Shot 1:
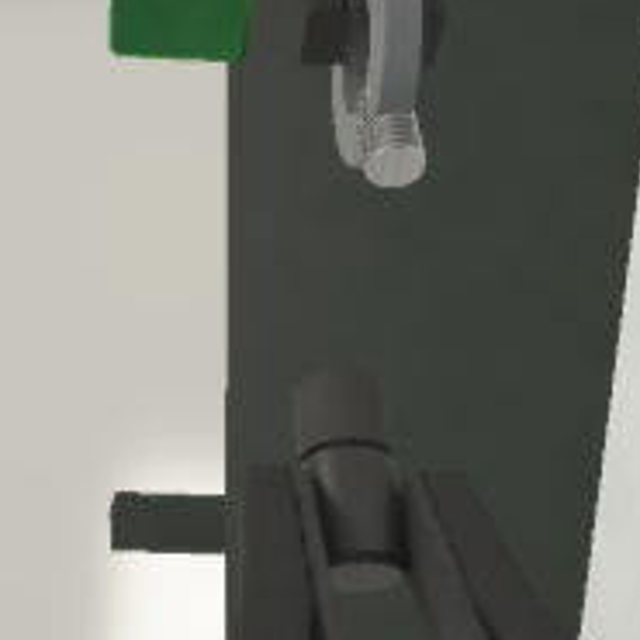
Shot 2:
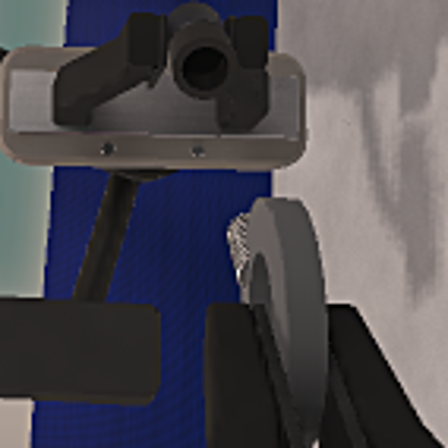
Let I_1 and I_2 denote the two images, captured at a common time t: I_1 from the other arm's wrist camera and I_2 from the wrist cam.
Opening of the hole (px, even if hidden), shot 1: [338, 393]
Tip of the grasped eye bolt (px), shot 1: [395, 168]
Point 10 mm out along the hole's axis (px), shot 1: [331, 341]
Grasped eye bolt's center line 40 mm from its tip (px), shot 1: [363, 15]
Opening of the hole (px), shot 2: [205, 69]
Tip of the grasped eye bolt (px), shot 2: [251, 232]
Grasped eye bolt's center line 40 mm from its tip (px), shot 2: [291, 365]
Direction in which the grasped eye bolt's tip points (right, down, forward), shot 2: [0.00, -0.35, 0.94]
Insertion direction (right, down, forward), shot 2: [-0.01, -0.36, 0.93]
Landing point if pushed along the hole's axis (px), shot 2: [232, 170]
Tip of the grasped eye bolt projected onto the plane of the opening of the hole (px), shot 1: [424, 309]
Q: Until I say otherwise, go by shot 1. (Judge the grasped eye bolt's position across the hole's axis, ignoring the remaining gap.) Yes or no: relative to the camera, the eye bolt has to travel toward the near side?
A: No
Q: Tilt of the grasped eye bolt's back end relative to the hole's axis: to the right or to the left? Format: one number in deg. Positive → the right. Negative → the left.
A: -0.4
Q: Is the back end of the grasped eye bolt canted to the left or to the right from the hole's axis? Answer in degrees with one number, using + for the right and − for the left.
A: -0.4
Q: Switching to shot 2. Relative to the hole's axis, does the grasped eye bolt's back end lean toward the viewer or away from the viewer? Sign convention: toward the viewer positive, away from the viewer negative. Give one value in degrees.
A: 0.9
